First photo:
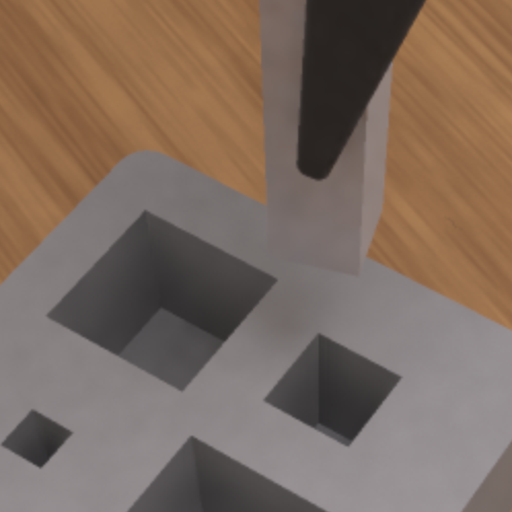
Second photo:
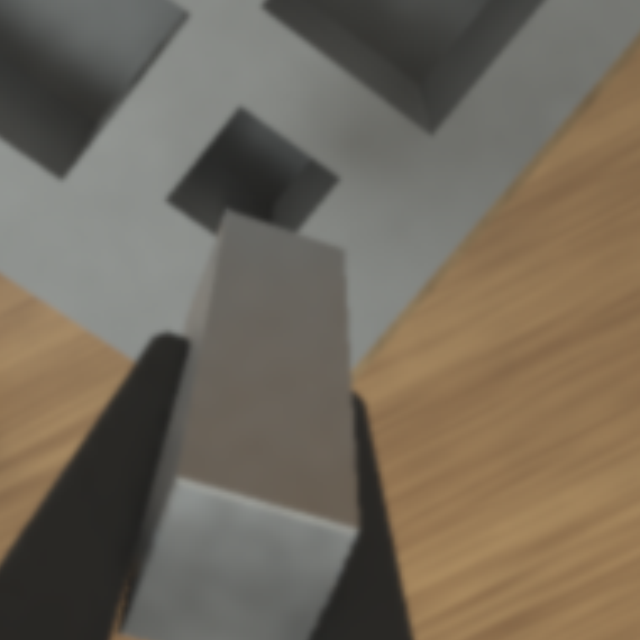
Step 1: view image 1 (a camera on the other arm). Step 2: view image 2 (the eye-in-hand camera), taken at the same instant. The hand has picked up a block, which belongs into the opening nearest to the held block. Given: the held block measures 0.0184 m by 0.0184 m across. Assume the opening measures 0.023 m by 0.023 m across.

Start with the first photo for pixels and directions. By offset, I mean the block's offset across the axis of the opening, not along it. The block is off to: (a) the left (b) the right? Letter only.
a

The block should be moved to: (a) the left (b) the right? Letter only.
b

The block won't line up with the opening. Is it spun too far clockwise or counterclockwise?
It's spun 17° too far counterclockwise.

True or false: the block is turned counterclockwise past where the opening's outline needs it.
True

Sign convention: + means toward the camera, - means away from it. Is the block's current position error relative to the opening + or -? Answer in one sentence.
The error is -.

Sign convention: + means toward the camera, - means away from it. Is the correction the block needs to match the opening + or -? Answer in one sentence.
The correction is +.
